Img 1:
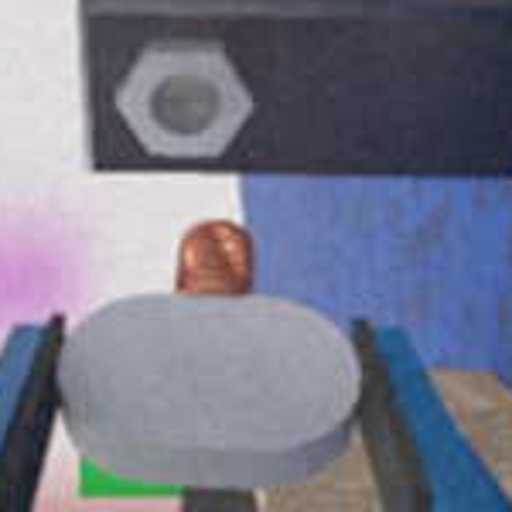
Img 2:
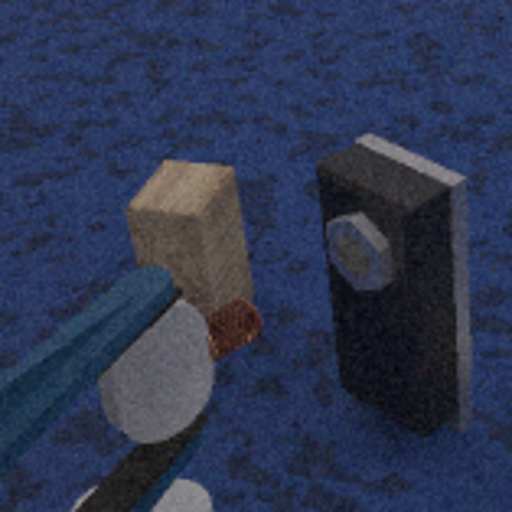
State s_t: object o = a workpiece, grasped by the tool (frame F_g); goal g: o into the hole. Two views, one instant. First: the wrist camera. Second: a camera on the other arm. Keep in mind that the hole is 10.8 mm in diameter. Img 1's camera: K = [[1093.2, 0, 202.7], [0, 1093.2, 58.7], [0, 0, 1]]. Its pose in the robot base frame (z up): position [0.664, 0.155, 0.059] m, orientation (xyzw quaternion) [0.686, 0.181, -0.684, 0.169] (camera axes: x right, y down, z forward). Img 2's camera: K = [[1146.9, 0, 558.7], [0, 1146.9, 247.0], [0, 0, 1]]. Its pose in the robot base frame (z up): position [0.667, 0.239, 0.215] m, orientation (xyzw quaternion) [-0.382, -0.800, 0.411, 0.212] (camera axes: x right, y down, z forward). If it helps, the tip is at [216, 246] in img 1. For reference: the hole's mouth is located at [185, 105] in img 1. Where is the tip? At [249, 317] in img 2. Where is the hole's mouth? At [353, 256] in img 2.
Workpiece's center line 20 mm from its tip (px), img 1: [210, 358]
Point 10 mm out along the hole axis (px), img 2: [320, 275]
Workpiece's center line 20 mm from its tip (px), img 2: [172, 359]
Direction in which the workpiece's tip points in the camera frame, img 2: [0.62, -0.40, 0.68]
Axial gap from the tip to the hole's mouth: 26.6 mm
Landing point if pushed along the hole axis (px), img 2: [339, 263]
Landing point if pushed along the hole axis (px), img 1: [215, 135]

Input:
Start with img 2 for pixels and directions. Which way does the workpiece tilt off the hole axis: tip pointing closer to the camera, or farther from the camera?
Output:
Farther

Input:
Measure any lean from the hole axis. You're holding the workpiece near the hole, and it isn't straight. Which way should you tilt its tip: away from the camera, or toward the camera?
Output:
toward

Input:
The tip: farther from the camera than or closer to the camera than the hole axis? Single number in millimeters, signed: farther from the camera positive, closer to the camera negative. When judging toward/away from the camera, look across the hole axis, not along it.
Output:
6.9

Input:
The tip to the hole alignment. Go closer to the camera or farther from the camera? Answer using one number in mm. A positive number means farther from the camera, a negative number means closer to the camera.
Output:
-6.9

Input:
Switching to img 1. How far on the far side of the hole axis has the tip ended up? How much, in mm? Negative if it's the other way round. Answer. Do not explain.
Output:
5.2

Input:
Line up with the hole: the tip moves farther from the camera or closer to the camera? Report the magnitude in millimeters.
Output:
5.2 mm closer
